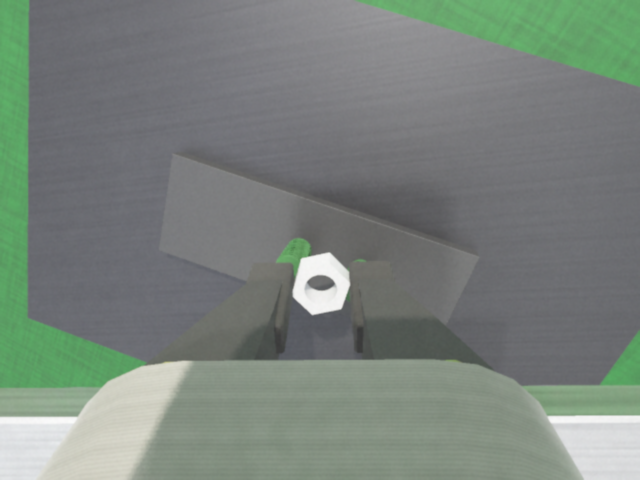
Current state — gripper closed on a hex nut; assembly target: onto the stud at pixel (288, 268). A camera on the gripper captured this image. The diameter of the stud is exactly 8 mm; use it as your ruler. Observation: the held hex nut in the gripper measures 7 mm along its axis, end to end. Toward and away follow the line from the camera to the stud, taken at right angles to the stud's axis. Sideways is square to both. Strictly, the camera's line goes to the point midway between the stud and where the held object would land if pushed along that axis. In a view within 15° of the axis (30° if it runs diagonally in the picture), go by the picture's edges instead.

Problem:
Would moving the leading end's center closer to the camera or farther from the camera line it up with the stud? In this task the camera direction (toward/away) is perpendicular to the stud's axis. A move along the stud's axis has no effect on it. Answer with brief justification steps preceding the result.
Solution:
Leading end at (321, 277), stud at (288, 268)
Gap along the axis ≈ 5.0 mm
Pushed straight on, it lands at (324, 269)
Its miss has a component of 15.3 px closer to the camera
Scale that way ≈ 3.22 px/mm
Offset = 15.3 / 3.22 = 4.8 mm
Answer: farther
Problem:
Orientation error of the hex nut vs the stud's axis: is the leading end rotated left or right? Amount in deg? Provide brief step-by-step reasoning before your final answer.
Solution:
Leading end at (321, 277)
10 mm back along its center line: (320, 295)
If it were straight, that would be at (314, 295)
The difference has a component of 5.8 px right
At about 4.18 px/mm, that's 5.8 / 4.18 = 1.4 mm
Its back end leans asin(1.4 / 10) = 8° that way, so its leading end points left
Answer: left, 8 degrees
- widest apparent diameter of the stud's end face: 27 px
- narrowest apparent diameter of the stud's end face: 24 px
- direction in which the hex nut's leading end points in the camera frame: [0.02, -0.34, 0.94]
